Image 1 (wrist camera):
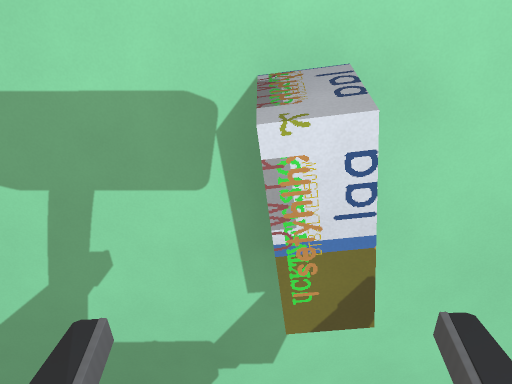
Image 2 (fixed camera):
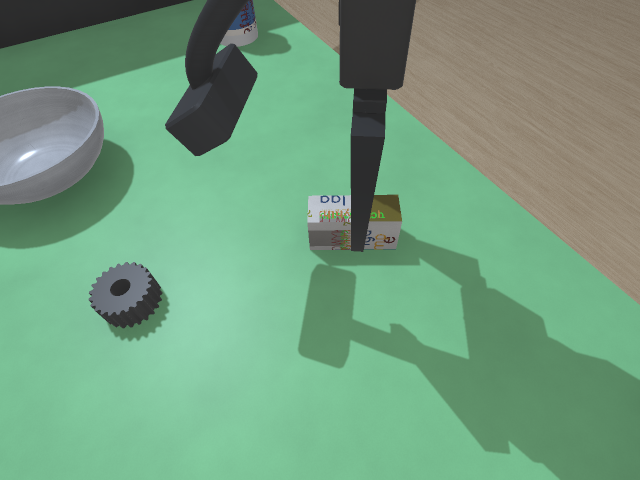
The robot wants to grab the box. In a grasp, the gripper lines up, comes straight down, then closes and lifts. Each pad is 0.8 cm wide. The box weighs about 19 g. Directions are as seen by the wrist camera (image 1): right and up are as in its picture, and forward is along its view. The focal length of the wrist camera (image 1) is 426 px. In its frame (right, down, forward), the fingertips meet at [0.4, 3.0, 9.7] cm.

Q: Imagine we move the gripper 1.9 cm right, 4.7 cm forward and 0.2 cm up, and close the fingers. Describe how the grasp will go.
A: It's held firmly, and lifts cleanly.
